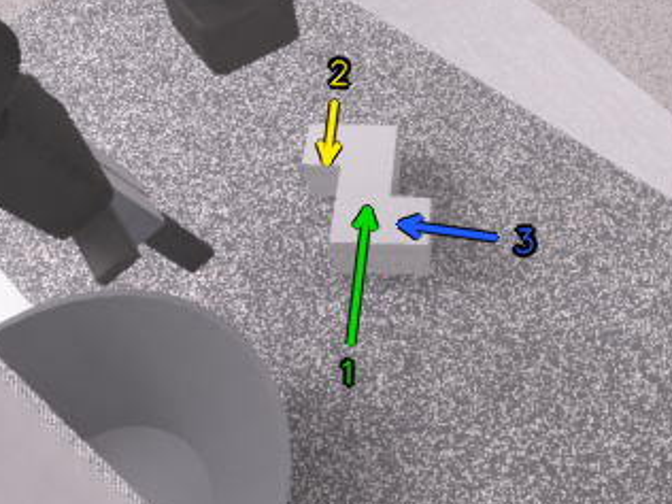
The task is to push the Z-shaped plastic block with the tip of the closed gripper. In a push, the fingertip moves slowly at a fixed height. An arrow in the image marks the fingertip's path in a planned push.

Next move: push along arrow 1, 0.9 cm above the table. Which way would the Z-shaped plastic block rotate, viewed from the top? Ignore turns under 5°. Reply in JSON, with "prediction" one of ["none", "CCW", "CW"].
{"prediction": "none"}
